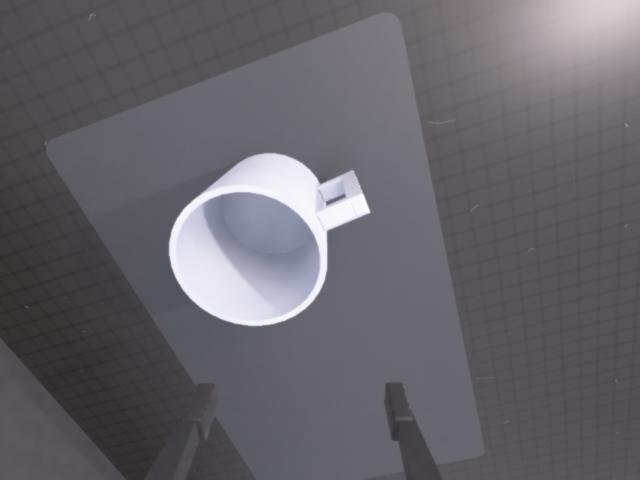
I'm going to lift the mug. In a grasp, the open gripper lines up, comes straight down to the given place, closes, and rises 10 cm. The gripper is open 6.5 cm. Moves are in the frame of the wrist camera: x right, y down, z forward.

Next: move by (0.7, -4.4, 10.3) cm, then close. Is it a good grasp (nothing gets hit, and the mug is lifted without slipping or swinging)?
Yes.
